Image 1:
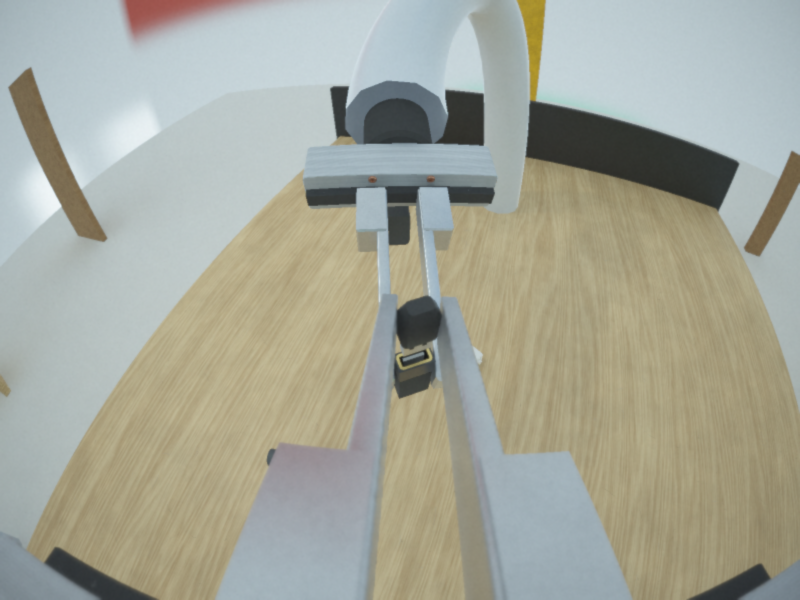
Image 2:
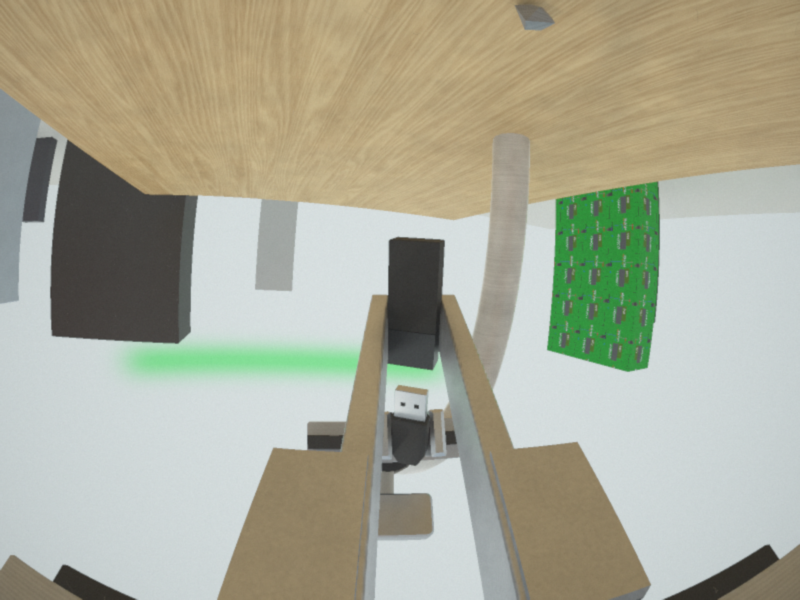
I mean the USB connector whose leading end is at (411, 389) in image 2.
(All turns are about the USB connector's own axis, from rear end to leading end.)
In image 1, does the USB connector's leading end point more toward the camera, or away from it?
Away

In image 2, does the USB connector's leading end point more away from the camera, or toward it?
Toward

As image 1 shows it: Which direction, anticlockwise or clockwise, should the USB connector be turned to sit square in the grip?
Clockwise

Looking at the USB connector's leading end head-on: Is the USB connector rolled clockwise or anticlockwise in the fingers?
Clockwise

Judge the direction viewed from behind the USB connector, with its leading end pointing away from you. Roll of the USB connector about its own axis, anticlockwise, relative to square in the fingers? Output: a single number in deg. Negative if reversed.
22
